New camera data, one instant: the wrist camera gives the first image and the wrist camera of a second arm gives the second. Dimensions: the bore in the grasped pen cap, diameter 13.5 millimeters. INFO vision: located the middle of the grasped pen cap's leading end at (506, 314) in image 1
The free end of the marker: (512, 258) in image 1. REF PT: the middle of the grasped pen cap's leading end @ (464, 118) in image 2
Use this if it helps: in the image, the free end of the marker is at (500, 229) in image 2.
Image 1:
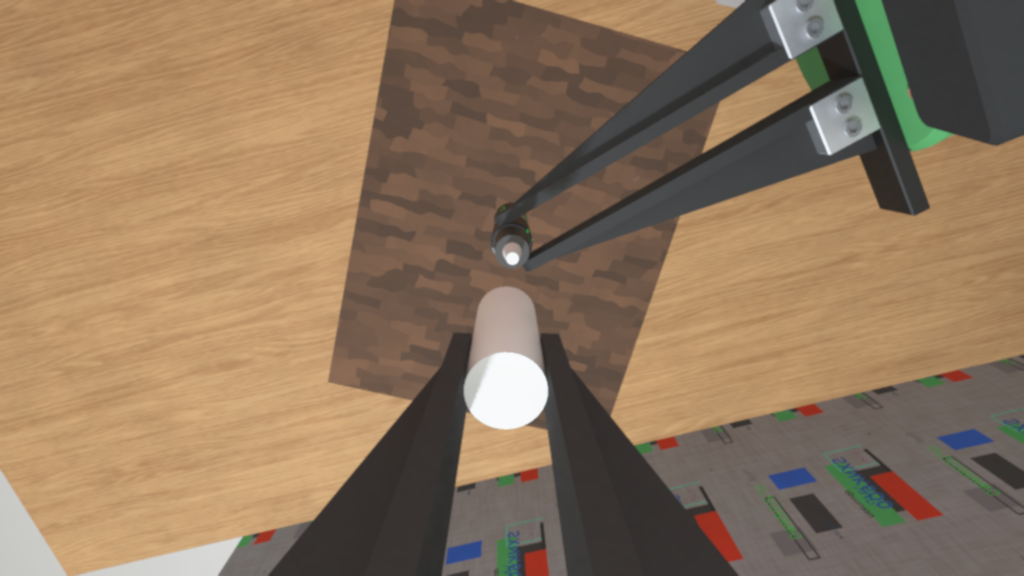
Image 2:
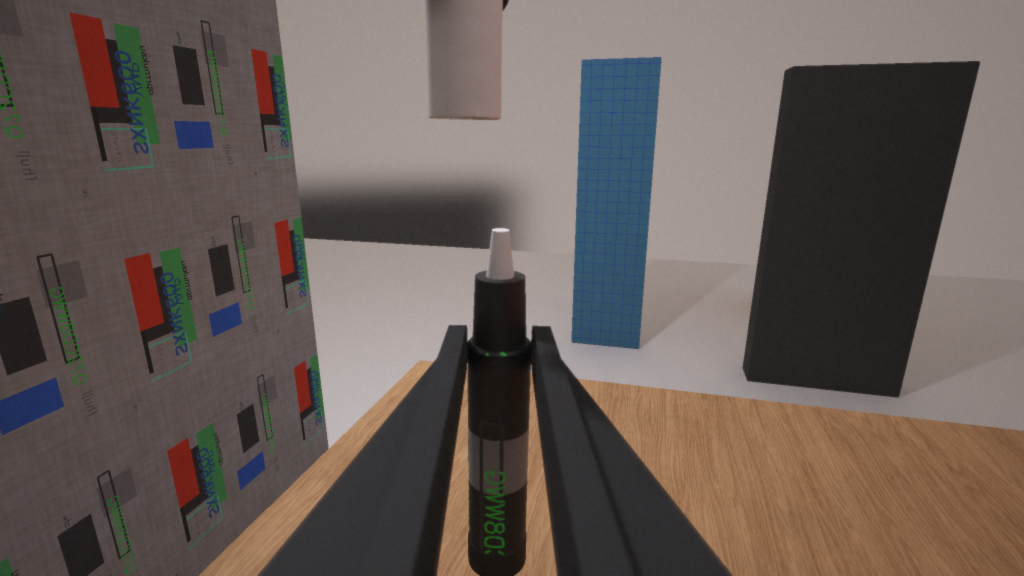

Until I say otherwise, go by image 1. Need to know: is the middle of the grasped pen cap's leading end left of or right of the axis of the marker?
left
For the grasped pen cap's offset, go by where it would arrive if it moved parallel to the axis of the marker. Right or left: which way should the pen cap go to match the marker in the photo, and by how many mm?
Right, 1.9 mm
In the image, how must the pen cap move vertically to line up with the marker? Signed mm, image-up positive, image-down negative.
+10.3 mm
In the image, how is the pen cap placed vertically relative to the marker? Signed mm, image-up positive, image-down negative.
-10.3 mm
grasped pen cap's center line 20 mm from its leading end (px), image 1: (506, 341)
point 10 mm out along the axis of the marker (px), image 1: (512, 266)
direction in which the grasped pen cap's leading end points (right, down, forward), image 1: [-0.01, -0.27, 0.96]
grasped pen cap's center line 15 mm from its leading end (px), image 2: (464, 42)
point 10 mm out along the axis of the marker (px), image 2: (501, 182)
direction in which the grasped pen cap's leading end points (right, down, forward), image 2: [-0.02, 0.96, 0.29]
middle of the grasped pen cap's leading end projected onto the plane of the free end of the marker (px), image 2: (465, 224)
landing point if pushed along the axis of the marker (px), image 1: (506, 291)
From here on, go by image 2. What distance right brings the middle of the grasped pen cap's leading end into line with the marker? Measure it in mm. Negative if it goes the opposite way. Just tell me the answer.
+7.7
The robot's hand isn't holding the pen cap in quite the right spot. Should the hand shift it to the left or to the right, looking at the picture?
It should shift it to the right.
